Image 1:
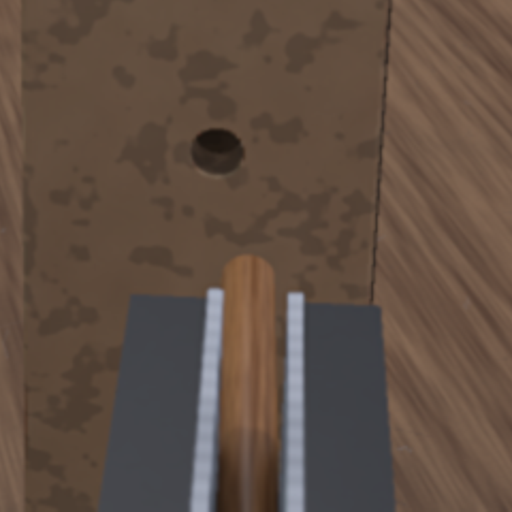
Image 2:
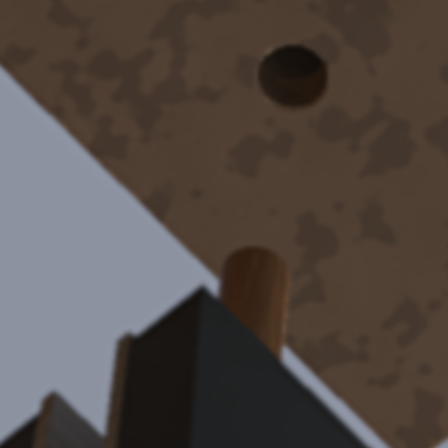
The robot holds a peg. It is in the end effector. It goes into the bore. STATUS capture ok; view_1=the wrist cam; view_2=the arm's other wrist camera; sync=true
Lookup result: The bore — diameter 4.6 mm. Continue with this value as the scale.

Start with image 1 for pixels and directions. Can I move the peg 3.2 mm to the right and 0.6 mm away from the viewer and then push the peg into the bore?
Not yet. That move goes the wrong way. Shift the peg 3.2 mm to the left and 0.6 mm away from the viewer. Then guide it straight in.
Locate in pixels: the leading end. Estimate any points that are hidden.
(247, 277)
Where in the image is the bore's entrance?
(217, 153)
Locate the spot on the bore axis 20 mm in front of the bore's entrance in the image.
(206, 272)
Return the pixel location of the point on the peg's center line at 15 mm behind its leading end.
(247, 396)
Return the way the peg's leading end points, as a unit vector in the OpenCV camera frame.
[0.03, -0.37, 0.93]
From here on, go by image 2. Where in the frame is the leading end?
(254, 277)
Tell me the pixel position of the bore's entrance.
(292, 77)
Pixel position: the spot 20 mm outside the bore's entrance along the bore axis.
(290, 228)
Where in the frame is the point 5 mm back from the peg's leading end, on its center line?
(249, 321)
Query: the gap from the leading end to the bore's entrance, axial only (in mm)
21.3
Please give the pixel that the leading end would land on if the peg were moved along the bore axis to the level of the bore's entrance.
(261, 111)
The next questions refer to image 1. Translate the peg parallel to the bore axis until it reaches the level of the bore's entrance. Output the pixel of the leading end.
(253, 149)
